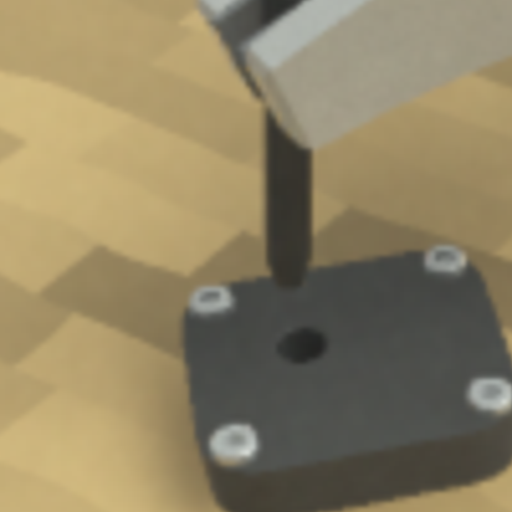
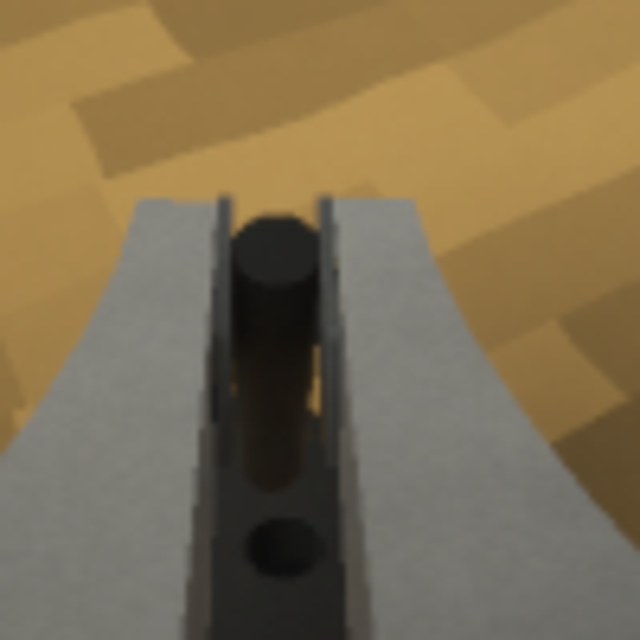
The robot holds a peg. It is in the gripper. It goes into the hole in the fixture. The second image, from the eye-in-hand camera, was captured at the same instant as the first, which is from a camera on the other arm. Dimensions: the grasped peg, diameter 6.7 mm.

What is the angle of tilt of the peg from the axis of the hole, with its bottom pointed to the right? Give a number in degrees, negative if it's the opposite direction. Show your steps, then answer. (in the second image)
Bottom at [271, 472]
30 mm back along its center line: [275, 335]
If it were straight, that would be at [269, 289]
The difference has a component of 5.4 px to the right
At about 12.08 px/mm, that's 5.4 / 12.08 = 0.4 mm
Its back end leans asin(0.4 / 30) = 1° that way, so its bottom points to the left
Answer: -1
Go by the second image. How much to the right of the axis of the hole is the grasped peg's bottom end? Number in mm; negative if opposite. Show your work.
Bottom at [271, 472], hole at [284, 545]
Gap along the axis ≈ 13.9 mm
Pushed straight in, it lands at [272, 540]
Its miss has a component of 11.7 px to the left
Scale that way ≈ 9.89 px/mm
Offset = 11.7 / 9.89 = 1.2 mm
Answer: -1.2
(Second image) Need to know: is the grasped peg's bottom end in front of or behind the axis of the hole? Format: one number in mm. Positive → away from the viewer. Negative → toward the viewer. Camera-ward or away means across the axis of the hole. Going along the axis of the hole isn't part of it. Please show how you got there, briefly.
The second image: bottom at [271, 472], hole at [284, 545]
The first image: bottom at [288, 280], hole at [301, 343]
Let g be the gap along the axis, d the offset away from the second image's camera, and s the offset to the right in the second image
s ≈ -1.2 mm
In the second image it looks 7.6 mm out along the axis: 0.5 g + 0.87 d + 0.01 s = 7.6
In the first image it looks 9.4 mm out along the axis: 0.74 g - 0.22 d + 0.63 s = 9.4
Solving: g = 13.9 mm, d = 0.7 mm
Answer: 0.7
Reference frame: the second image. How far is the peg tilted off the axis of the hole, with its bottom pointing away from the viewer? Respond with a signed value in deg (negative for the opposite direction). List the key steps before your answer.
If it were straight, the peg would be seen about 33° from end-on
It's seen about 23° from end-on
Its back end leans 33 - 23 = 10° toward the viewer, so its bottom points away from the viewer
Answer: 10
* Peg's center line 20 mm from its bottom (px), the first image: [288, 159]
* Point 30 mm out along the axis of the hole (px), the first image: [272, 184]
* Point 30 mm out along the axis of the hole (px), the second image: [283, 387]
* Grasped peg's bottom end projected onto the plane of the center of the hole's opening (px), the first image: [301, 349]
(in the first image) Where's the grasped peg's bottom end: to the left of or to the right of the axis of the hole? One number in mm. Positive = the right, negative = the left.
-0.3
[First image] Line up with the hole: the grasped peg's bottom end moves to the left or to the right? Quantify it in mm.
Right, 0.3 mm
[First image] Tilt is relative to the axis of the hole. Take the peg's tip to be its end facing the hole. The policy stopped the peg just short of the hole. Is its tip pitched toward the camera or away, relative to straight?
Its tip is pitched toward the camera.
